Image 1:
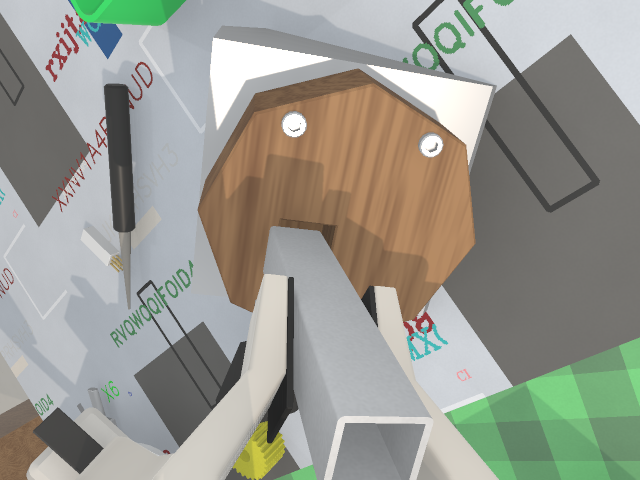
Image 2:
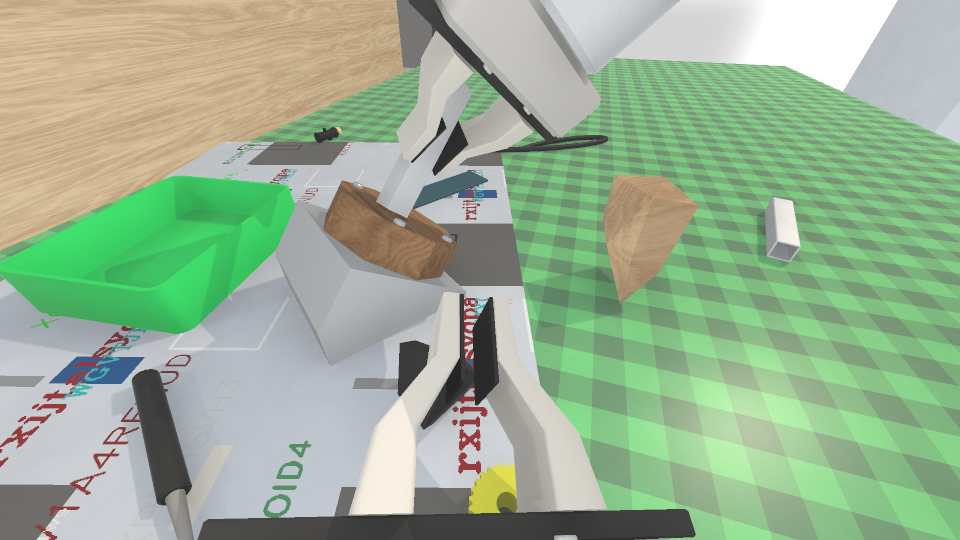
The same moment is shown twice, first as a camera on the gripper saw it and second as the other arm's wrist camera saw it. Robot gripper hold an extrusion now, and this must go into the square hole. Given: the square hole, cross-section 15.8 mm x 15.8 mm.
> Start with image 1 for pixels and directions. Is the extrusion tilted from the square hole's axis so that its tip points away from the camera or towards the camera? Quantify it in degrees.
Away, 5 degrees
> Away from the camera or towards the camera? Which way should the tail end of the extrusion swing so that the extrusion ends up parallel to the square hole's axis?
Away
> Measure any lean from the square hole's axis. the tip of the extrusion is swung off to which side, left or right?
left
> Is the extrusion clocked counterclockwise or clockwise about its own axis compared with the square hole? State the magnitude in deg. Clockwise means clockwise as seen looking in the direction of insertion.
Clockwise, 1 degree
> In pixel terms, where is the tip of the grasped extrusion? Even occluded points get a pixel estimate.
(292, 252)
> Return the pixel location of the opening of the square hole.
(304, 248)
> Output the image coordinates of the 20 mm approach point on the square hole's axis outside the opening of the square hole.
(310, 284)
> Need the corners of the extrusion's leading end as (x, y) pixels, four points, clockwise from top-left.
(270, 225), (321, 231), (312, 278), (262, 274)
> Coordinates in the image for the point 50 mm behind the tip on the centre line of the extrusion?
(330, 345)
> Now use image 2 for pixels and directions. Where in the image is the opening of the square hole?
(394, 213)
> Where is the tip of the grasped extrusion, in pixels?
(391, 209)
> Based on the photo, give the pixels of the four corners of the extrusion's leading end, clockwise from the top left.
(375, 201), (395, 211), (407, 218), (387, 208)
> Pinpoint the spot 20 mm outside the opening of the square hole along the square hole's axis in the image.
(409, 183)
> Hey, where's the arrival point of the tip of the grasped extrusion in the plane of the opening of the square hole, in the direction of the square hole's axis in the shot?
(390, 212)
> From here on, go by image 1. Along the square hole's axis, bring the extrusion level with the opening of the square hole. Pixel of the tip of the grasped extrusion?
(291, 250)
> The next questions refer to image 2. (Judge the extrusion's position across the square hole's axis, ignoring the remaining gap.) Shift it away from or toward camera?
Away
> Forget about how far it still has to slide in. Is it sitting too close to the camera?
Yes
